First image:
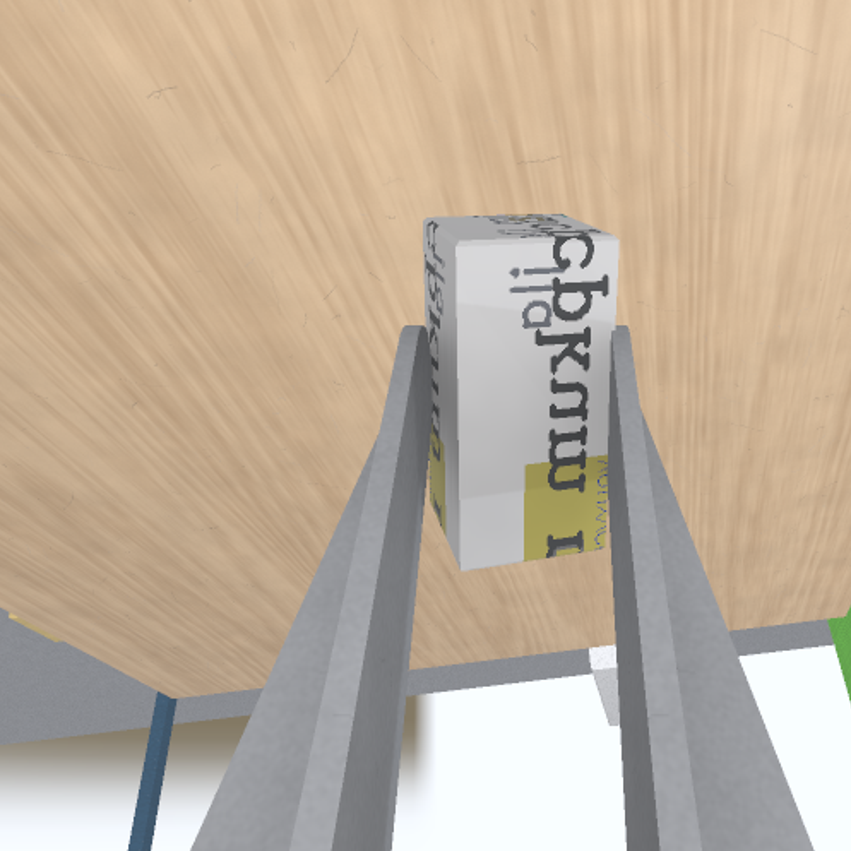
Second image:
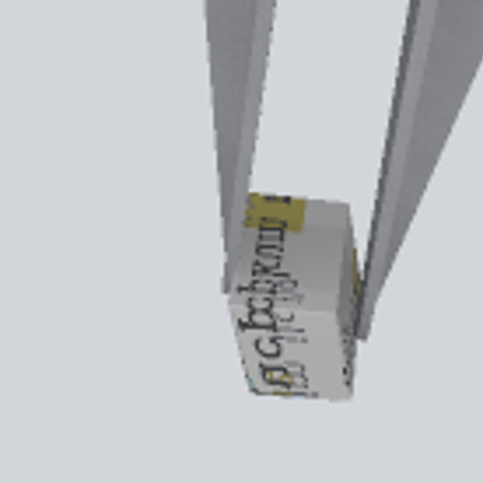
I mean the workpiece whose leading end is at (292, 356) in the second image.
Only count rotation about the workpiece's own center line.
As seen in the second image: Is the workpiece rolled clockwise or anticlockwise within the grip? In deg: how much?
18.4 deg anticlockwise
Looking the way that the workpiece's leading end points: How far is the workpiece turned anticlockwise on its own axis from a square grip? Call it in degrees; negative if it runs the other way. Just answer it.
-18.4
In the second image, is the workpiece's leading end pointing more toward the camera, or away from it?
Toward
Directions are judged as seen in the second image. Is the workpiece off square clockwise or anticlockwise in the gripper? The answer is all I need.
Anticlockwise
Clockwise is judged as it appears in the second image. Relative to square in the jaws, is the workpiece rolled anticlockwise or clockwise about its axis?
Anticlockwise
